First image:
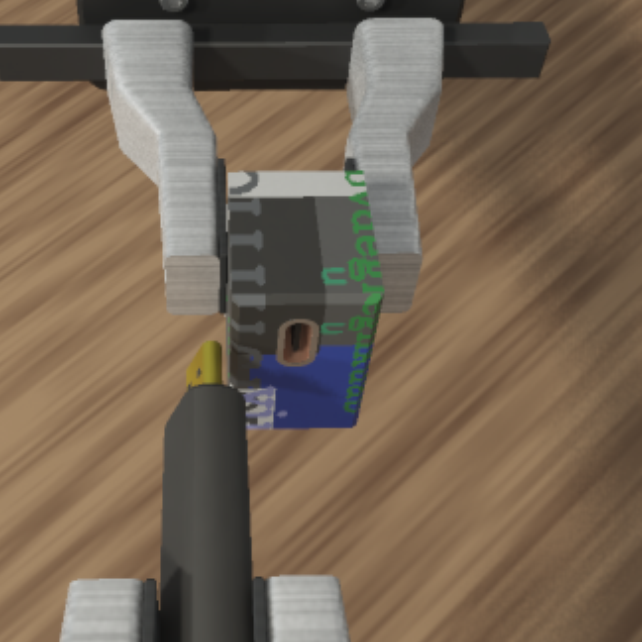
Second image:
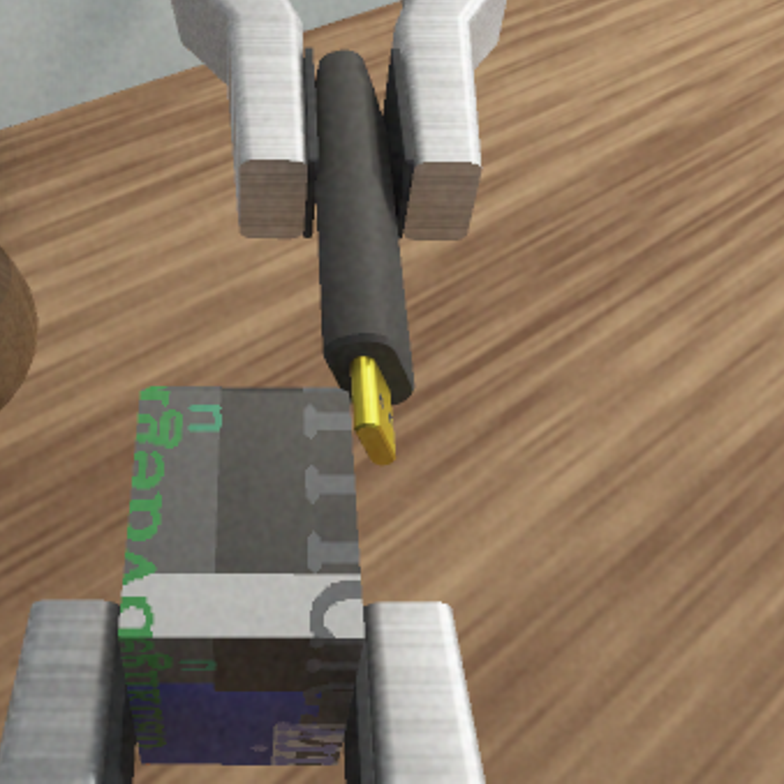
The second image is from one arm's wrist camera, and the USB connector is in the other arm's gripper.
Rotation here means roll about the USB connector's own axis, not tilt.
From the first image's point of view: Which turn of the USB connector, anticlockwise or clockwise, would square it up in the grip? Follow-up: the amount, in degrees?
anticlockwise, 19 degrees
